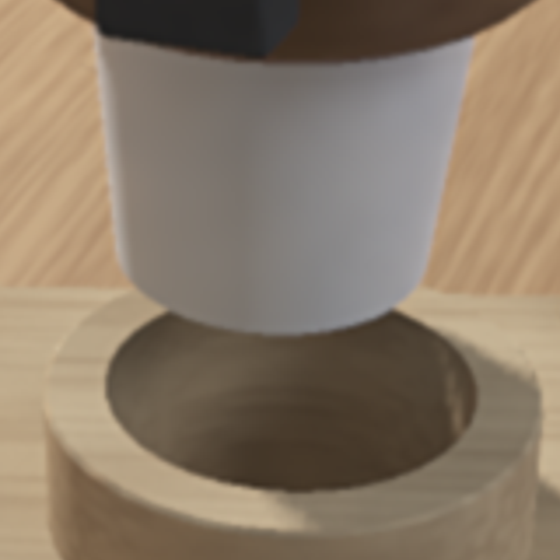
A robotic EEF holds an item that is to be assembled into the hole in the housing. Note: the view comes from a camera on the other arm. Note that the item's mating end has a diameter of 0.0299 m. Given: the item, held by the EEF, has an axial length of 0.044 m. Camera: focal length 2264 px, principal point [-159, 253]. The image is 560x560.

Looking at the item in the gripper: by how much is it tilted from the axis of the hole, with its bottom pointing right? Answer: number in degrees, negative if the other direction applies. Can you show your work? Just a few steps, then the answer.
Bottom at [269, 248]
10 mm back along its center line: [275, 145]
If it were straight, that would be at [272, 143]
The difference has a component of 2.9 px right
At about 12.36 px/mm, that's 2.9 / 12.36 = 0.2 mm
Its top leans asin(0.2 / 10) = 1° that way, so its bottom points left
Answer: -1
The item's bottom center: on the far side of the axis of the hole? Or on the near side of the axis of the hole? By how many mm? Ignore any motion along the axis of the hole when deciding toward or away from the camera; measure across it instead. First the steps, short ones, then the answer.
Bottom at [269, 248], hole at [288, 383]
Gap along the axis ≈ 8.7 mm
Pushed straight in, it lands at [268, 335]
Its miss has a component of 48.1 px to the far side
Scale that way ≈ 6.41 px/mm
Offset = 48.1 / 6.41 = 7.5 mm
Answer: Far side, 7.5 mm
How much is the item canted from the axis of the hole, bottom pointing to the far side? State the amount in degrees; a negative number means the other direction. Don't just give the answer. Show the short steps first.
If it were straight, the item would be seen about 60° from end-on
It's seen about 58° from end-on
Its top leans 60 - 58 = 2° to the near side, so its bottom points to the far side
Answer: +2
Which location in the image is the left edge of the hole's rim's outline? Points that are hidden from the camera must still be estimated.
[105, 377]
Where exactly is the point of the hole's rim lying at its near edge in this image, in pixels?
[286, 492]
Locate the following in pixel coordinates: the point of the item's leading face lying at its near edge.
[267, 333]
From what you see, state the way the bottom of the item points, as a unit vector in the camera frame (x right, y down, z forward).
[0.06, 0.85, 0.53]
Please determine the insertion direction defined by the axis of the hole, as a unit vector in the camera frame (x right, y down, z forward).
[0.08, 0.86, 0.50]
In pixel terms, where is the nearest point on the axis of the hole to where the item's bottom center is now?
[290, 295]
